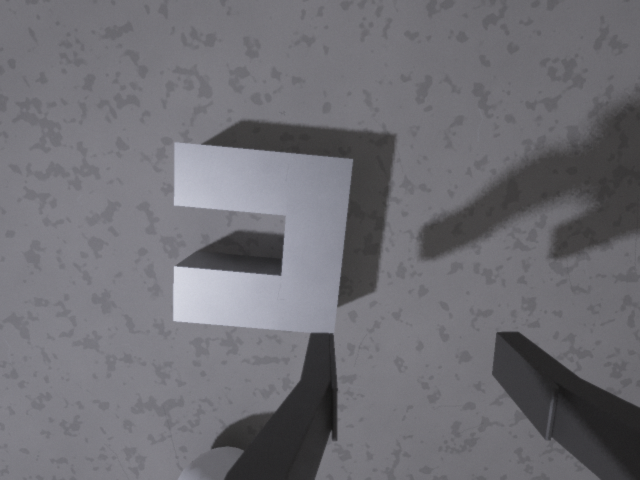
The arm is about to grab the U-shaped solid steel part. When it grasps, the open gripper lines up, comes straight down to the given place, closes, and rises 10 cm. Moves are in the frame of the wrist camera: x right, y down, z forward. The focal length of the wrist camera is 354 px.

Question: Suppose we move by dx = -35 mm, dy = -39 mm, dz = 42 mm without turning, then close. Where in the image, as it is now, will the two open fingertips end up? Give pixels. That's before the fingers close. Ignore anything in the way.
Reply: (256, 241) and (375, 240)

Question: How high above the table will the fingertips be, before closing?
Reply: 16 mm

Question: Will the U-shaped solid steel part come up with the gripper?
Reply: Yes

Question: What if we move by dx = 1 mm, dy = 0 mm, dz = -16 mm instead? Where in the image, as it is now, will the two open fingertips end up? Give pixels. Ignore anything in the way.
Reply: (339, 371) and (523, 370)
